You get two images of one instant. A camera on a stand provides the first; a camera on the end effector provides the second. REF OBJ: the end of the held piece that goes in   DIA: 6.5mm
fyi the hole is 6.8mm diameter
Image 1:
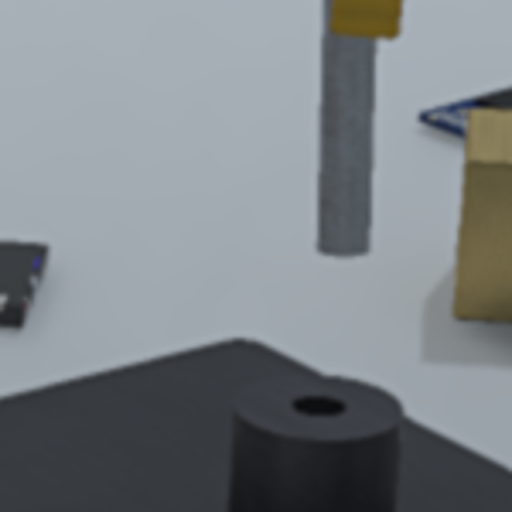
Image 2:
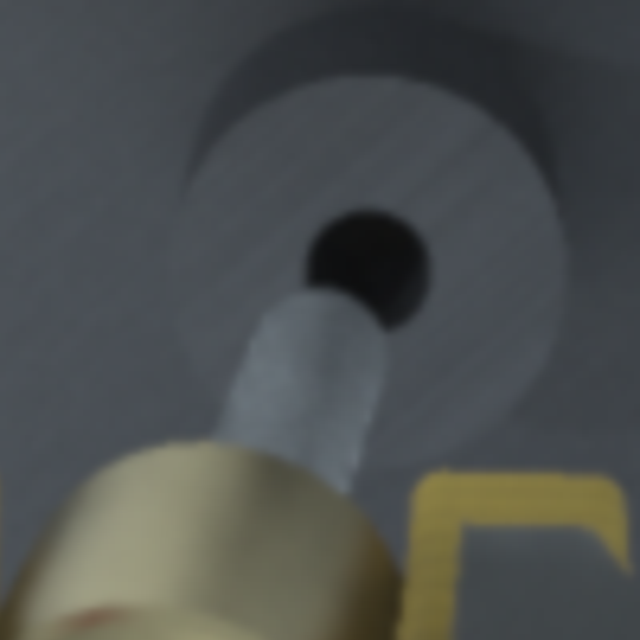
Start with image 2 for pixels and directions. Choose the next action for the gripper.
Tilt the held piece's rear end 6° to the right and 3° nearer to the camera, pivoting on its tip. Shift the held piece 2.1 mm to the right and 1.5 mm further from the camera. Then push it straight in.
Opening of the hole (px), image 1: (318, 406)
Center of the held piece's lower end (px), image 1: (343, 250)
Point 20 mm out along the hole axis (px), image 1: (329, 251)
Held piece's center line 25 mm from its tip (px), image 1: (349, 43)
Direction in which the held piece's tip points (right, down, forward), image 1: [0.01, 0.93, 0.38]
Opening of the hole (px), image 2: (367, 272)
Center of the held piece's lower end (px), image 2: (319, 356)
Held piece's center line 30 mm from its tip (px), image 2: (225, 609)
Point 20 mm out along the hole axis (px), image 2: (361, 392)
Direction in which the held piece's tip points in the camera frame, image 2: [0.10, -0.10, 0.99]
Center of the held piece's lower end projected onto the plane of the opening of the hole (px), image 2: (329, 242)
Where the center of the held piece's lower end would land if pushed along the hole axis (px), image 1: (332, 400)
